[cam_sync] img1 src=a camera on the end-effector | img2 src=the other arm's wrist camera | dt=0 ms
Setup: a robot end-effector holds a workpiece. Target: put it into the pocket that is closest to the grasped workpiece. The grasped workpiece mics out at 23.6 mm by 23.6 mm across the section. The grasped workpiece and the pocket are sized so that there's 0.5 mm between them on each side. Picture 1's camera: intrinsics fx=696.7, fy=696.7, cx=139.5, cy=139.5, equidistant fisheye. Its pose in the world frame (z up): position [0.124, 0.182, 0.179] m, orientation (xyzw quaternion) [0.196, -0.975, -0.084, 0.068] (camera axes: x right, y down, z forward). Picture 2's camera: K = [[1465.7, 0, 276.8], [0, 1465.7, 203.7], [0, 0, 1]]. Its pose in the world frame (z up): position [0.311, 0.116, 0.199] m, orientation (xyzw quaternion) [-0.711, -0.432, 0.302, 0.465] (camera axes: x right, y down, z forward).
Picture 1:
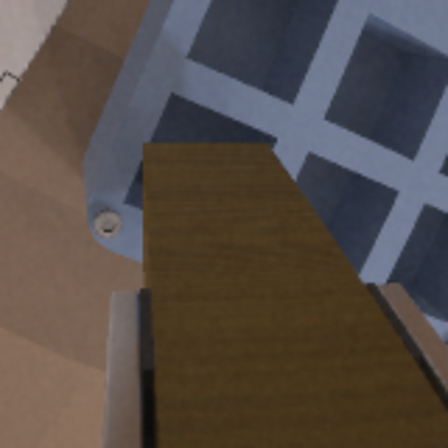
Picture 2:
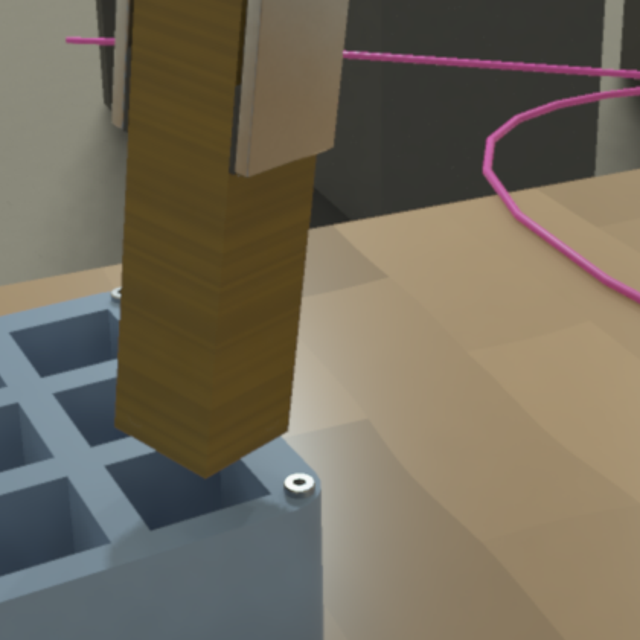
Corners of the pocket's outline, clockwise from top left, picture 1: [171, 92], [278, 138], [229, 243], [123, 202]
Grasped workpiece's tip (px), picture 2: [201, 429]
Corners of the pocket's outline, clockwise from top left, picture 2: [103, 465], [218, 433], [272, 494], [150, 531]
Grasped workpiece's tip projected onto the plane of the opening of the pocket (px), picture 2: [204, 473]
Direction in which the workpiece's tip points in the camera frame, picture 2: [-0.08, 0.92, 0.39]
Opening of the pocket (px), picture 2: [186, 479]
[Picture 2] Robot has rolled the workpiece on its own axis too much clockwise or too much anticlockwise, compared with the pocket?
anticlockwise
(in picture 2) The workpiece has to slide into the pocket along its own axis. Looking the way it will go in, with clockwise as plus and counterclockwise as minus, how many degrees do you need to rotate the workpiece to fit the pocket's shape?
+23.5°
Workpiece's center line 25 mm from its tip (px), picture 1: [219, 254]
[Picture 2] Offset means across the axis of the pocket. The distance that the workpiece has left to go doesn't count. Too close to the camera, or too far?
Too far.
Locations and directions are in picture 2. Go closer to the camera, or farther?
Closer.
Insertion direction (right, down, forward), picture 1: [-0.10, -0.19, 0.98]
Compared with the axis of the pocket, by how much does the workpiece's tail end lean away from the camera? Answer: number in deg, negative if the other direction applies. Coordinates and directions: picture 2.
-0.9
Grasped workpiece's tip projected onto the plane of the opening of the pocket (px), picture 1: [195, 188]
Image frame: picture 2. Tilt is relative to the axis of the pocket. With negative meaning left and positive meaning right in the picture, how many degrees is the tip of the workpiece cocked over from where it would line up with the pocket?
-6.4°
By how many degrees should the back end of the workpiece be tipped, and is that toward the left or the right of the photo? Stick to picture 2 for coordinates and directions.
6.4°, toward the left.
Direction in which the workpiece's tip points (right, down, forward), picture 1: [-0.01, -0.26, 0.97]
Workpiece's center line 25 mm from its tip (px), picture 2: [210, 313]
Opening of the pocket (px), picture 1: [201, 170]
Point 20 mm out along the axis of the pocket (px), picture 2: [180, 388]
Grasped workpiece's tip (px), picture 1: [204, 201]
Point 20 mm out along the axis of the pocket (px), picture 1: [222, 196]
